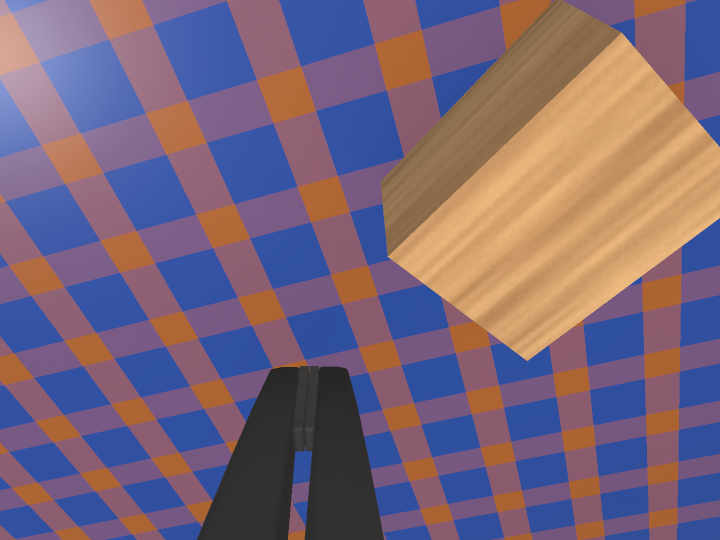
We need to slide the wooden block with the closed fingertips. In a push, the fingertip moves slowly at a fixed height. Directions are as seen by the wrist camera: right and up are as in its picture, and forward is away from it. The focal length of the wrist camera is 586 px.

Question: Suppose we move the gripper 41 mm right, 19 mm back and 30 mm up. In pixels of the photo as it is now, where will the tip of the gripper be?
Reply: (527, 229)

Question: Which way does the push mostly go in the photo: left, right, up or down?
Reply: right

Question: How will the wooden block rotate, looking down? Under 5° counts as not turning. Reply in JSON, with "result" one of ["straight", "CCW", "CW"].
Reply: {"result": "CCW"}
